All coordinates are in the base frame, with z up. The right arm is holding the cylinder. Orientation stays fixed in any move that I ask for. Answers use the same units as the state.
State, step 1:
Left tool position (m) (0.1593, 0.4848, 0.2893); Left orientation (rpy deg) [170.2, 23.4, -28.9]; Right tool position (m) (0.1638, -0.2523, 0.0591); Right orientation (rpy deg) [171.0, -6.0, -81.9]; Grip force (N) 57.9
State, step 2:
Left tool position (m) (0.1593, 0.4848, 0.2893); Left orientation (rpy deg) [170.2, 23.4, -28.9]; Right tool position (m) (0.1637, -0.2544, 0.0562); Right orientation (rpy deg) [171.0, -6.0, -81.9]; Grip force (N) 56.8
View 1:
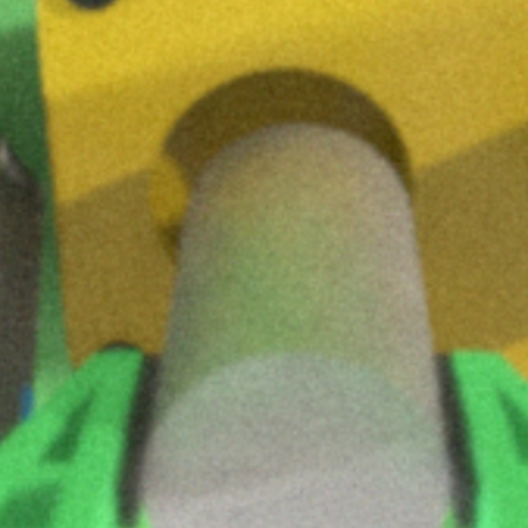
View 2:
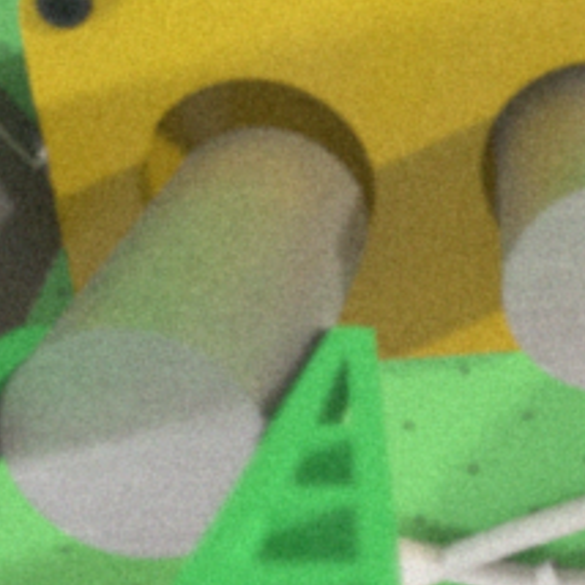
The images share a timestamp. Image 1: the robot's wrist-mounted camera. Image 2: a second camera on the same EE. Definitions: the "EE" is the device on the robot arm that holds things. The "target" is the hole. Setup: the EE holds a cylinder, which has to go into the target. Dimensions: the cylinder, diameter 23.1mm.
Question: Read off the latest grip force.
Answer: 56.8 N
